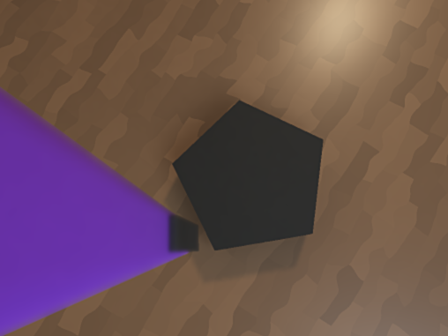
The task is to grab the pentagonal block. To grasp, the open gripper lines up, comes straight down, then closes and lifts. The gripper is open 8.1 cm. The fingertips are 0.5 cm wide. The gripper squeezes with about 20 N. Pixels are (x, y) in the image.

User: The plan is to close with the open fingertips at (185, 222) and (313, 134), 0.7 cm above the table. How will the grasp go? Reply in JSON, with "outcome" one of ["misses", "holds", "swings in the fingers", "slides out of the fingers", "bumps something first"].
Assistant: {"outcome": "holds"}
